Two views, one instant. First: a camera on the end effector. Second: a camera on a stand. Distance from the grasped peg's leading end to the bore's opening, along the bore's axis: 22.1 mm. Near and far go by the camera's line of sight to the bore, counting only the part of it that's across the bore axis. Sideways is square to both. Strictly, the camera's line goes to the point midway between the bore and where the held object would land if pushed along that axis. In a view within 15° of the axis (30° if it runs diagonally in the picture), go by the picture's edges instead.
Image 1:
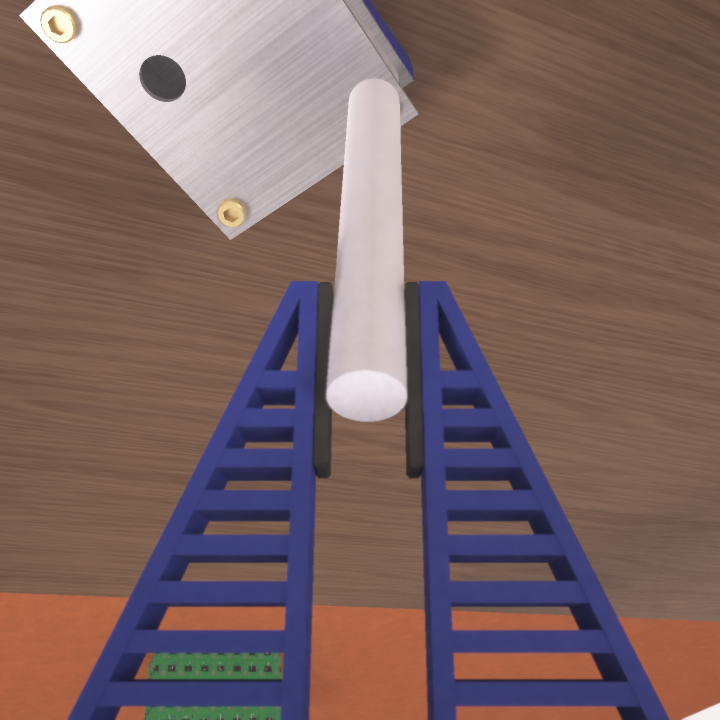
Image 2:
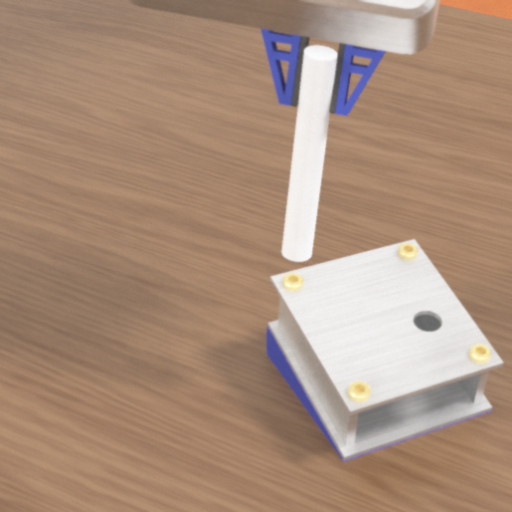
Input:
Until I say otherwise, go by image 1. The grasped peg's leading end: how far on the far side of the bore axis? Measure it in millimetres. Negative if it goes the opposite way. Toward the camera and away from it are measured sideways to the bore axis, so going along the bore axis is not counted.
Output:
-20.4

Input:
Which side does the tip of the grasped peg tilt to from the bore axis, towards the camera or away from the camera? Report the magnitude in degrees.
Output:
Towards, 8 deg

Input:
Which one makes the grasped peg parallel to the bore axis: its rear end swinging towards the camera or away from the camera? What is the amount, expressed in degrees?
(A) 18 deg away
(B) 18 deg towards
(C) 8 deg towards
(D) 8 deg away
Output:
C

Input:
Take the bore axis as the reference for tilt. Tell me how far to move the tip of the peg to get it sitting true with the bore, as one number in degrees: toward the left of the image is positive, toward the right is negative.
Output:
-2°

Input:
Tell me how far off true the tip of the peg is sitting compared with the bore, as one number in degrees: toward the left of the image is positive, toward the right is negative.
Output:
2°

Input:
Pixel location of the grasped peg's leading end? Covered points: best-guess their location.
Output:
[374, 102]

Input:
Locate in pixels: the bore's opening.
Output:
[162, 79]

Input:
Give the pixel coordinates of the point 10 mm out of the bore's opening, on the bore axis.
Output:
[150, 96]

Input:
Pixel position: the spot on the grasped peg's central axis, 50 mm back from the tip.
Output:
[369, 293]

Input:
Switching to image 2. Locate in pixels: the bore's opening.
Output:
[427, 321]

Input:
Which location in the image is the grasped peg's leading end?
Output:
[296, 252]

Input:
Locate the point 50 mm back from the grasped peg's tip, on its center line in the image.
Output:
[314, 108]

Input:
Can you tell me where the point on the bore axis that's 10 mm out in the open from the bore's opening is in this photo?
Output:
[431, 298]

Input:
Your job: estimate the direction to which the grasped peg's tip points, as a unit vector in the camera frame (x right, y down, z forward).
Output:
[-0.16, 0.81, 0.57]

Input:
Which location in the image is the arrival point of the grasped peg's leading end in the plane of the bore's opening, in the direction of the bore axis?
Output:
[292, 303]

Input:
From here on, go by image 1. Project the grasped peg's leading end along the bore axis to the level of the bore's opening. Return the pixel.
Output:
[373, 64]

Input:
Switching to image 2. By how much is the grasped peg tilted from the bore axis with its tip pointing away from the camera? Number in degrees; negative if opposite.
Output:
-8

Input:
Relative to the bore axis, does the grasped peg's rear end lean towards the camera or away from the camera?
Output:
Away

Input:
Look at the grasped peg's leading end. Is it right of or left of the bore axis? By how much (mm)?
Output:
Left, 43.2 mm

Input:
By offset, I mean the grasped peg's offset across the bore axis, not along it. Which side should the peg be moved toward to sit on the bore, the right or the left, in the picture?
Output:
right
